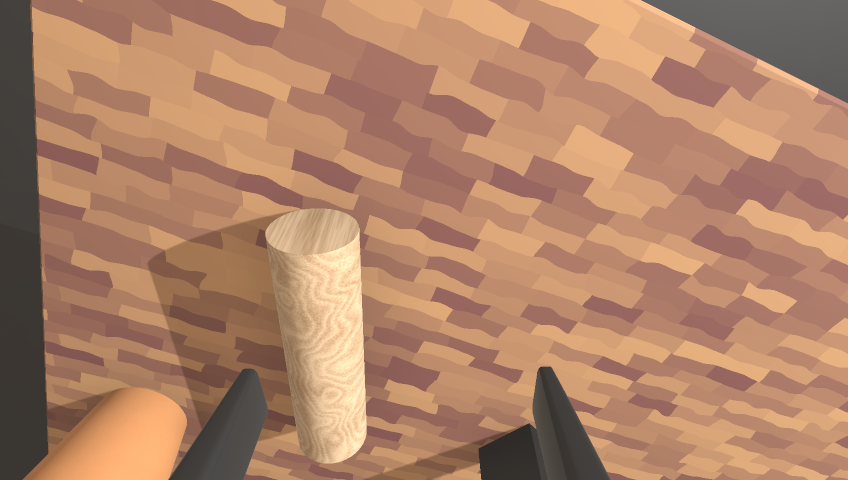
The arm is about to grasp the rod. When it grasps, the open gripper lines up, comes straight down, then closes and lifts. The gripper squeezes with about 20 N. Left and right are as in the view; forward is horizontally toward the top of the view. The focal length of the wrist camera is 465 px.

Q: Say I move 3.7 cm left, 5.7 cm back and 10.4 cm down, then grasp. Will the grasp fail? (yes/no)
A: no

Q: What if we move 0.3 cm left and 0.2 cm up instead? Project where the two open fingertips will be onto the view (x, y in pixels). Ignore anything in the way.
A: [247, 396] and [523, 394]

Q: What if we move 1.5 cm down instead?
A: [278, 349] and [524, 347]

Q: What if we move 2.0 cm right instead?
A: [338, 390] and [611, 389]

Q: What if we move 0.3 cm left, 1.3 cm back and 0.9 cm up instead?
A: [249, 450] and [523, 449]

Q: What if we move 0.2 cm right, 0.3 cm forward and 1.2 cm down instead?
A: [282, 350] and [536, 348]

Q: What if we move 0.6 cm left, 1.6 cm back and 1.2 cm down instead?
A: [264, 396] and [500, 394]
